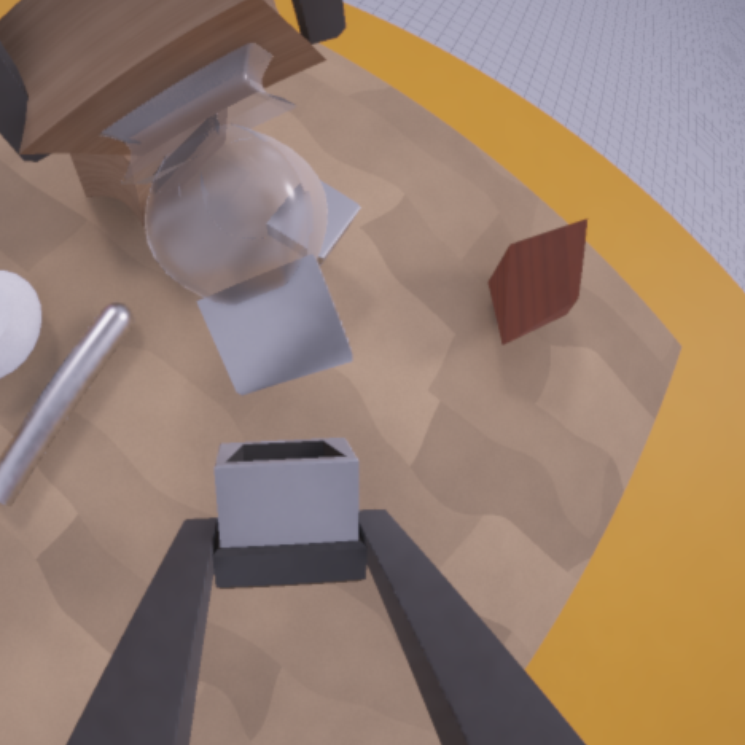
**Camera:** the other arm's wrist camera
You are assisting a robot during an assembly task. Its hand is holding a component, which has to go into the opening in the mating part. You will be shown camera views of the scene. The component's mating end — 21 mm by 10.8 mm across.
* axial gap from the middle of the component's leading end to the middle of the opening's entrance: 15 mm
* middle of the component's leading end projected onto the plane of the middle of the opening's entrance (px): [305, 456]
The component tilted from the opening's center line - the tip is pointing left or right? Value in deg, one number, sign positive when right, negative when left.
+20
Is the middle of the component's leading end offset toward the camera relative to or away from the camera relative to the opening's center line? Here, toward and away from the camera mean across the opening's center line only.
toward
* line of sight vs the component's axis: 79°
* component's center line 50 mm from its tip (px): [187, 101]
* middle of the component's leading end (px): [303, 369]
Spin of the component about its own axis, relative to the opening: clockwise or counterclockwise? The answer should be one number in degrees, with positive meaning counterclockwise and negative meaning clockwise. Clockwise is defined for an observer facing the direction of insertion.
-23
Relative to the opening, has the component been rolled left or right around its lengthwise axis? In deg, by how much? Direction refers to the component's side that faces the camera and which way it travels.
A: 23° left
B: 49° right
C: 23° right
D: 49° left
A
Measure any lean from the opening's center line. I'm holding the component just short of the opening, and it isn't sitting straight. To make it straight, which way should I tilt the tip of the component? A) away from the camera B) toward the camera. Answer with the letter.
B
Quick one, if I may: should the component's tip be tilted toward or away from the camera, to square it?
Toward
